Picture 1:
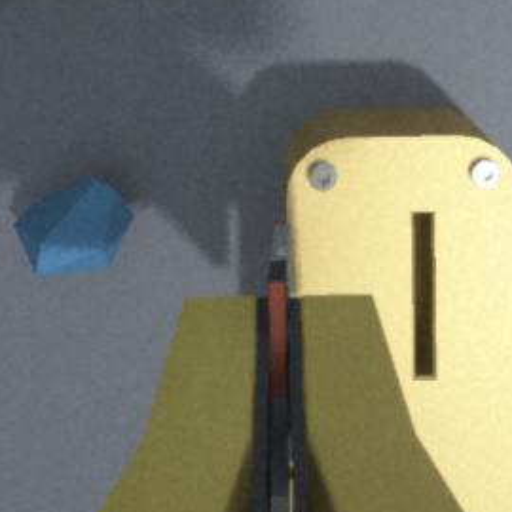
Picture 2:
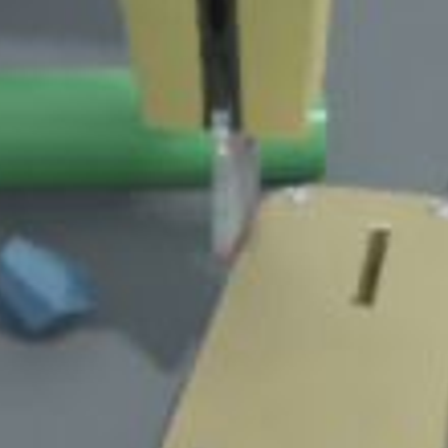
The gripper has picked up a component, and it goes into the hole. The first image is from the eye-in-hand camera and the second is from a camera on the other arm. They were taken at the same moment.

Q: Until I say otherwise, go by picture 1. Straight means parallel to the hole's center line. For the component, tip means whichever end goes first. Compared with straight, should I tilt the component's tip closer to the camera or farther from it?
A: Closer to the camera.

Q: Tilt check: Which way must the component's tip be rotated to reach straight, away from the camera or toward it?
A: The tip must be rotated 6° toward the camera.

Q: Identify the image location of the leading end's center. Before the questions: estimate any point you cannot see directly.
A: (284, 307)

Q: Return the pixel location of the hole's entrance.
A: (423, 296)

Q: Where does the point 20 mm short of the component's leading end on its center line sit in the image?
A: (280, 353)

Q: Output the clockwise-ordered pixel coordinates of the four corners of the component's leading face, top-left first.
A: (275, 223), (289, 223), (292, 392), (278, 392)

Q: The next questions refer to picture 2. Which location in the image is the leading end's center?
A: (237, 225)

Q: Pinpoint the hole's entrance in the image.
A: (372, 262)

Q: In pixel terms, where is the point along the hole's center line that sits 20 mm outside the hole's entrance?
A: (377, 144)

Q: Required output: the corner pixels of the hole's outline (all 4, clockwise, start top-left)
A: (373, 224), (389, 225), (370, 305), (352, 303)

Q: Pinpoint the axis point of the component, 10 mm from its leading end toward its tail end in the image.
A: (237, 163)

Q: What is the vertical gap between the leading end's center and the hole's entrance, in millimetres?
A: 4 mm

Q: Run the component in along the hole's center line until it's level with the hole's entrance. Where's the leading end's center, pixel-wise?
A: (237, 249)

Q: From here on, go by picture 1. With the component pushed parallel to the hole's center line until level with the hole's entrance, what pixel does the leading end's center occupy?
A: (284, 297)

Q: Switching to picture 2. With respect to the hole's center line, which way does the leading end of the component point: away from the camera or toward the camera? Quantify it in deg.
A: Toward, 6°

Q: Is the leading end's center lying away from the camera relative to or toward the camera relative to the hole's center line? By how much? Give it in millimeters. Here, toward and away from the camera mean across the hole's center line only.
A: Away, 3 mm

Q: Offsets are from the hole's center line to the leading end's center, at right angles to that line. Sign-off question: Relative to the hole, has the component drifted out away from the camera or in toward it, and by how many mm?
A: Out away from the camera, 3 mm
